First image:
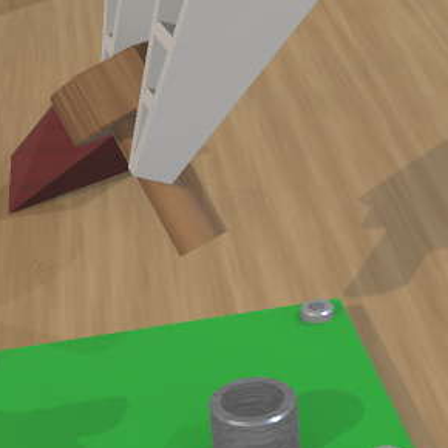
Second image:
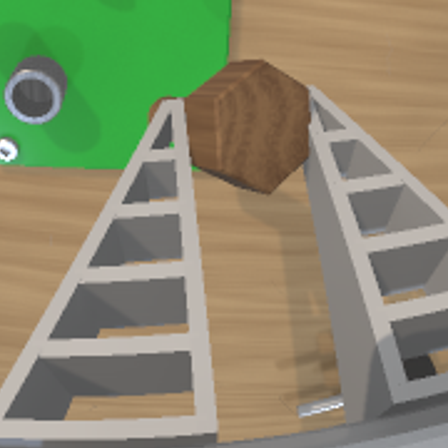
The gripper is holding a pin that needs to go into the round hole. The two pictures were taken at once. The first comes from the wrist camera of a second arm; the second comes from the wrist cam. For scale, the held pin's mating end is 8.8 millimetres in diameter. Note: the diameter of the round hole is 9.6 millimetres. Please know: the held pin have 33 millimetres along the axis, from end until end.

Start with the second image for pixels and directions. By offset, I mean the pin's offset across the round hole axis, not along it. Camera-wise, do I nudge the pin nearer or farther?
farther
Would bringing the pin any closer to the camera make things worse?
Yes
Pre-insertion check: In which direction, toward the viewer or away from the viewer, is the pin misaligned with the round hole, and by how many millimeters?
Toward the viewer, 7.0 mm
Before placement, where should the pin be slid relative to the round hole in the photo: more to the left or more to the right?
It should be slid more to the left.
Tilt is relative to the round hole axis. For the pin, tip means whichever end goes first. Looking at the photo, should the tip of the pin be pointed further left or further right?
It should be pointed further right.
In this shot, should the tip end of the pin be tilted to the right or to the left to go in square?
It should be tilted to the right.
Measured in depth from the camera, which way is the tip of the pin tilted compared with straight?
Away from the camera
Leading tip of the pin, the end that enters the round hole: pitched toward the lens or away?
Away
